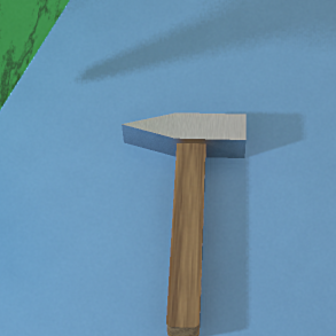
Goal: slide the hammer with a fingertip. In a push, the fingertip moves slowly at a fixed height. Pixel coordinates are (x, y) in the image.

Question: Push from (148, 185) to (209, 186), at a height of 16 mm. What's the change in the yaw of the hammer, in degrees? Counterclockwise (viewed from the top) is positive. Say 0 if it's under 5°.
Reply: 32
